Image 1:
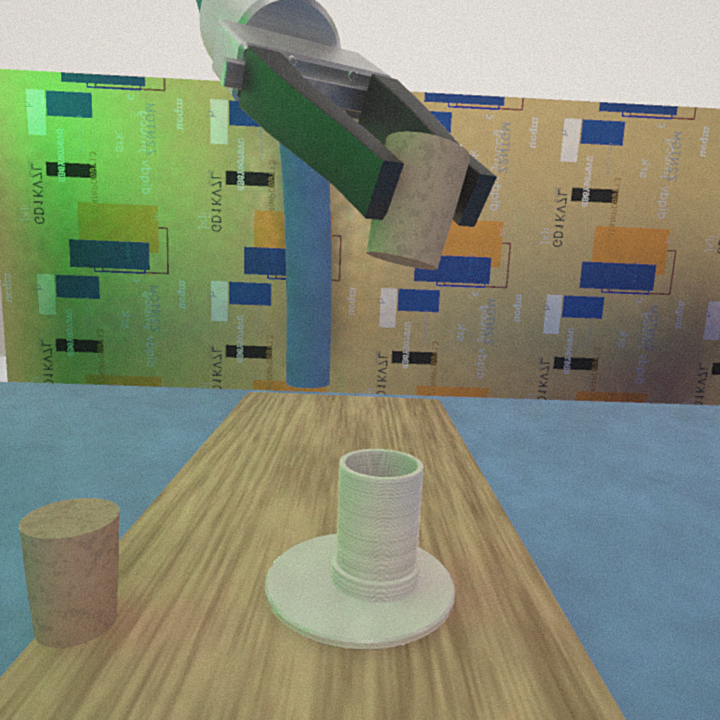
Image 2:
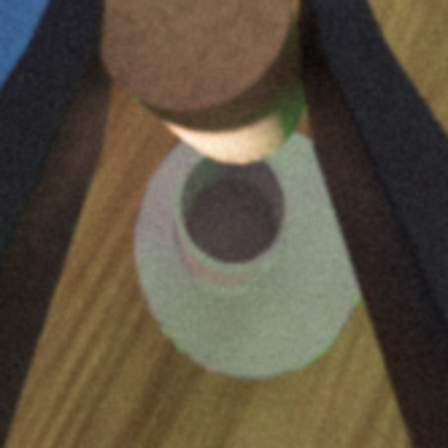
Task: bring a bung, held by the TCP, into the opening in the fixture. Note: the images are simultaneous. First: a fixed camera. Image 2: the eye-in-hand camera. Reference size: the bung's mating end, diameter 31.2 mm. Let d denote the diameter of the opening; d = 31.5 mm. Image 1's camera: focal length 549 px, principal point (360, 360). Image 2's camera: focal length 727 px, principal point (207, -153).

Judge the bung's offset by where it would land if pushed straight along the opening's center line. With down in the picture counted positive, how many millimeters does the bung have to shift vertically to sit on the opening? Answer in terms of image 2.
7.2 mm

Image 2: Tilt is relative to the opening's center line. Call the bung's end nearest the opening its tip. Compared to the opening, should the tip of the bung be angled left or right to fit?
Left.

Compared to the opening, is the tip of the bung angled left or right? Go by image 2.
Right.

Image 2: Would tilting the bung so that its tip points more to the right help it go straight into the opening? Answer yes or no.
no
